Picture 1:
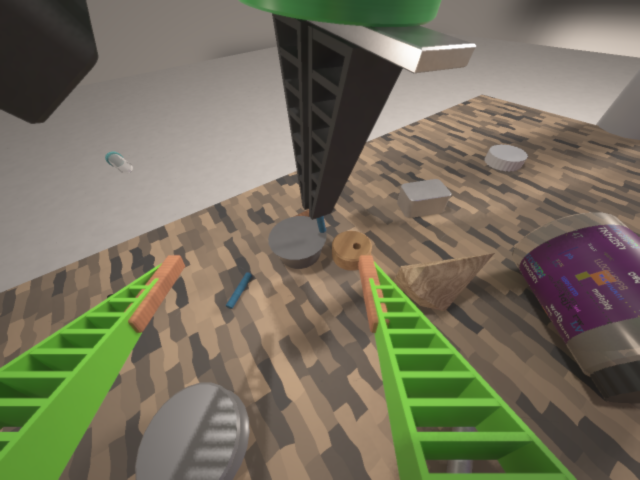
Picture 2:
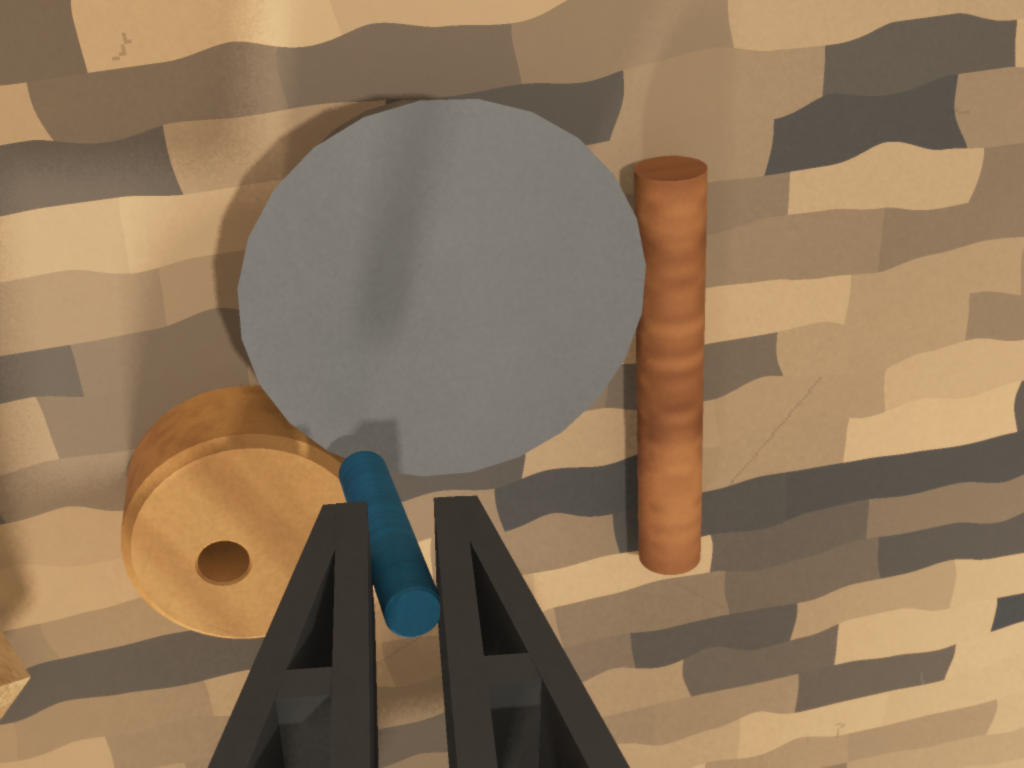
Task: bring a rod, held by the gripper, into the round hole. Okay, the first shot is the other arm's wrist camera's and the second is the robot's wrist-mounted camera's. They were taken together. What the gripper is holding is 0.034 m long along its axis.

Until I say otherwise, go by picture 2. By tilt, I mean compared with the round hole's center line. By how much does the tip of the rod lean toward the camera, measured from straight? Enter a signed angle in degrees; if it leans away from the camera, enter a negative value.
-5°

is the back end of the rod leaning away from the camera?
no

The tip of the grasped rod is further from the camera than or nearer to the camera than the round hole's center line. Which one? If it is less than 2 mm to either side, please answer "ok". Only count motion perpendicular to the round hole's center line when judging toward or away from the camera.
Nearer

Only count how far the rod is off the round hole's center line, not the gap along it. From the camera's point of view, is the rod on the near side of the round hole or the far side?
The near side.
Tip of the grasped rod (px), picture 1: (322, 230)
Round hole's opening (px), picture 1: (356, 246)
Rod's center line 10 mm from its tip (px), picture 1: (320, 222)
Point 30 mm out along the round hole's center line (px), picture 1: (358, 222)
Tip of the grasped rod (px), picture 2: (362, 471)
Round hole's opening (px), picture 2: (223, 563)
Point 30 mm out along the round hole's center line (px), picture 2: (225, 702)
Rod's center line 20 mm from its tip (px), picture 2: (390, 547)
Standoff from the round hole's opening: 15.5 mm
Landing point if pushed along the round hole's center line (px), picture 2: (351, 413)
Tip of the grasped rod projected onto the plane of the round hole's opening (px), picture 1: (323, 241)

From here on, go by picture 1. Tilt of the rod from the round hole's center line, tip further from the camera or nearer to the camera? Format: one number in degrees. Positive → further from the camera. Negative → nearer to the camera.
0
